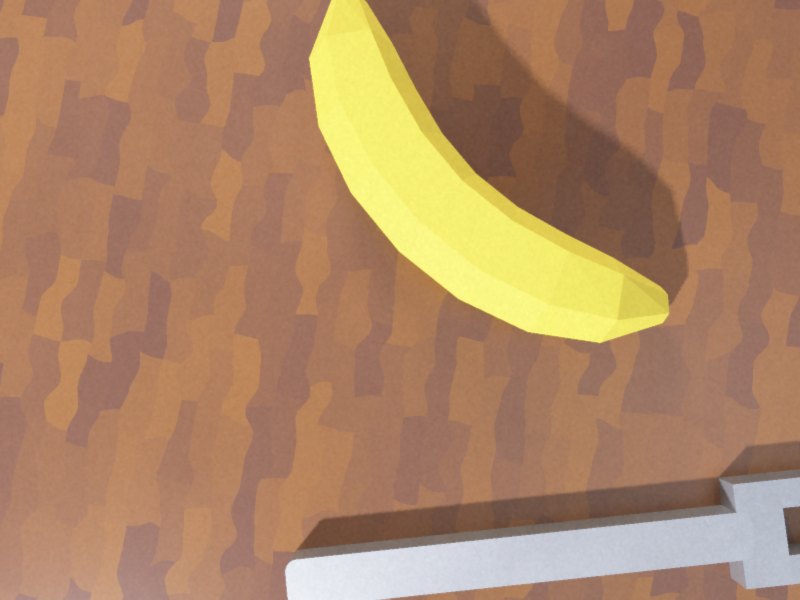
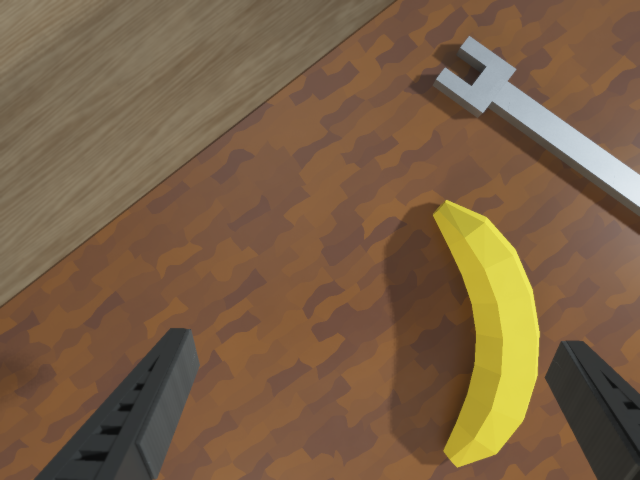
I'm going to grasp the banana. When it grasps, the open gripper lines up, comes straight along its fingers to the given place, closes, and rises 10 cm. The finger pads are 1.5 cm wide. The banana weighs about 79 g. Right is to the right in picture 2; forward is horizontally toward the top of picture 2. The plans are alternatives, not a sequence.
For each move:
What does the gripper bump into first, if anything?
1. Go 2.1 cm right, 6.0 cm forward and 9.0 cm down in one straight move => Nothing
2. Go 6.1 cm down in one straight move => Nothing
